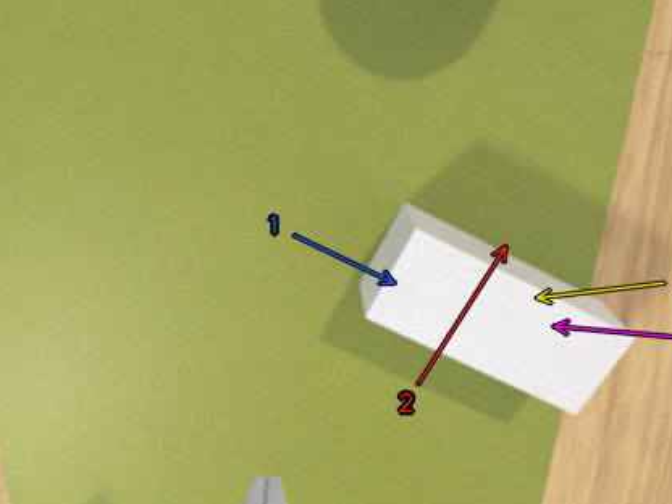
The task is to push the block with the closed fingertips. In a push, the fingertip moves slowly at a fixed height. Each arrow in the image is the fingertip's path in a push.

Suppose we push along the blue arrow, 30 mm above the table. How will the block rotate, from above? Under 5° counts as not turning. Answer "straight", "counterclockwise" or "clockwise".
straight
